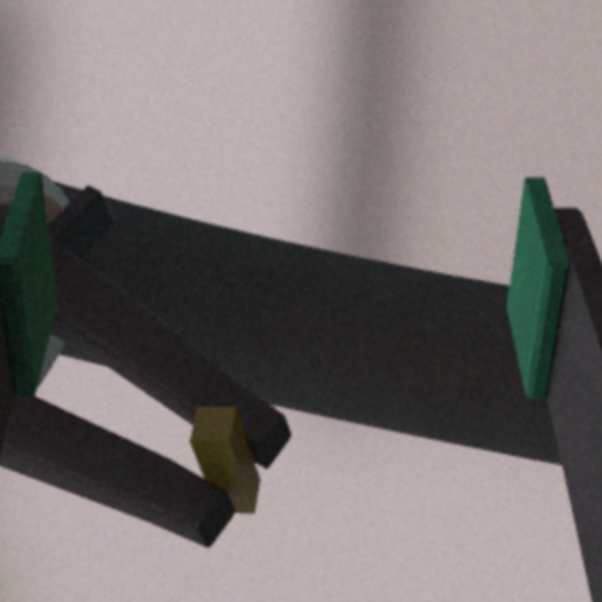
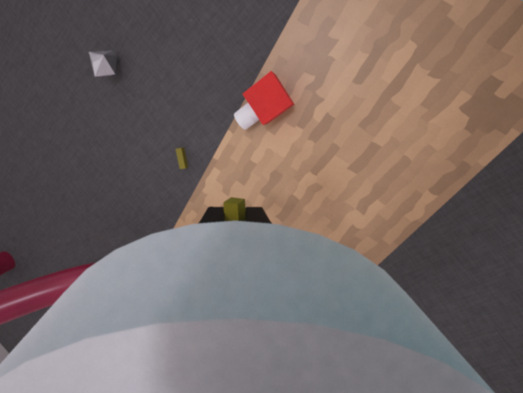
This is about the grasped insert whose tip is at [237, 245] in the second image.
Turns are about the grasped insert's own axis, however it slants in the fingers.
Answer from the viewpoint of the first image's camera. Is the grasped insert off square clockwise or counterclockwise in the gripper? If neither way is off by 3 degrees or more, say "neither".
Counterclockwise
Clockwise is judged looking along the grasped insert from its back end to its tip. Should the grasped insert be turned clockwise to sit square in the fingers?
No
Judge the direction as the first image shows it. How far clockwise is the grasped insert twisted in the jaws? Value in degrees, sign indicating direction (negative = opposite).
-29
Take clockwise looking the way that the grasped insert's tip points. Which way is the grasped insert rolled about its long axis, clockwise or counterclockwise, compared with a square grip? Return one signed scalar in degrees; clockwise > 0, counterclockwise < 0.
29
